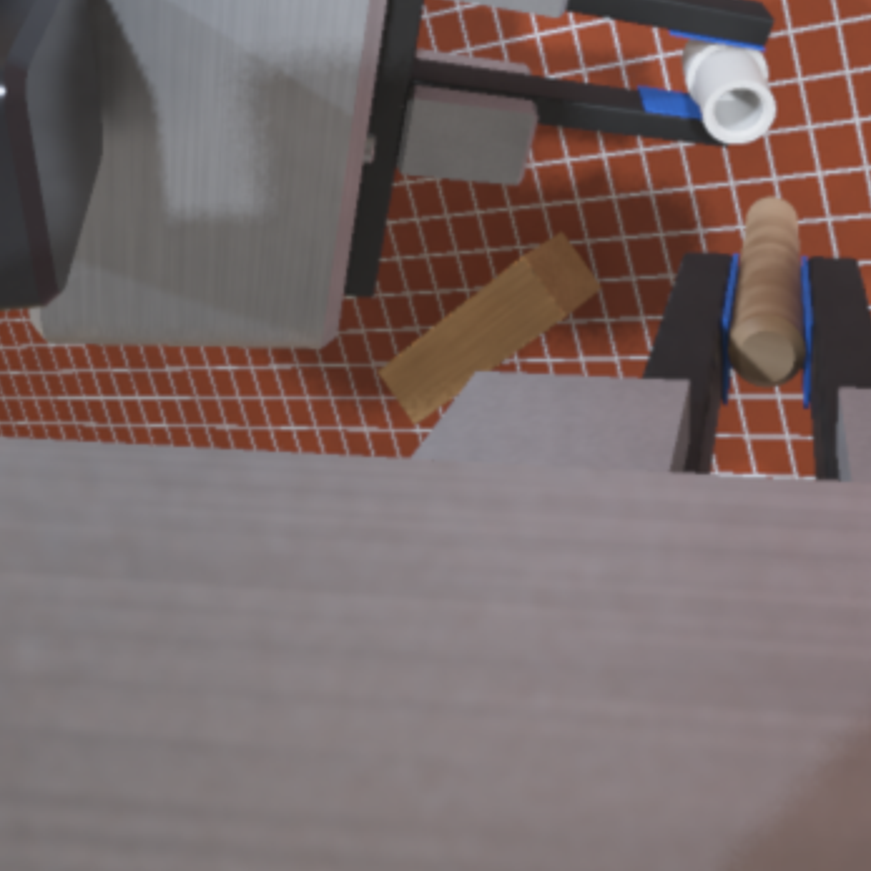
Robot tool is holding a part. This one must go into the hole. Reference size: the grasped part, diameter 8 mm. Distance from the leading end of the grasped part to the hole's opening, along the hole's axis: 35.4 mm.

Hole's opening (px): [739, 112]
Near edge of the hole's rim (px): [732, 92]
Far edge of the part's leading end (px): [776, 236]
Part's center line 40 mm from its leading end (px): [767, 326]
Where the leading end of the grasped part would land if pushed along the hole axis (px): [734, 108]

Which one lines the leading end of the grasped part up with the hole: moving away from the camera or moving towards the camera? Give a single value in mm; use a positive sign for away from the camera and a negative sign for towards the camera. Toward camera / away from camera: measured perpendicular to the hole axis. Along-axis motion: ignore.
1

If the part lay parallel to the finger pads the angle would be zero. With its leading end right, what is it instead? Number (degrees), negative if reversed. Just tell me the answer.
0

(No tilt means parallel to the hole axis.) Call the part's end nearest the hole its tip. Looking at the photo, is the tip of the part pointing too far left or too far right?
It's pointing too far right.

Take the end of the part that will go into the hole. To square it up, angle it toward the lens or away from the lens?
Toward the lens
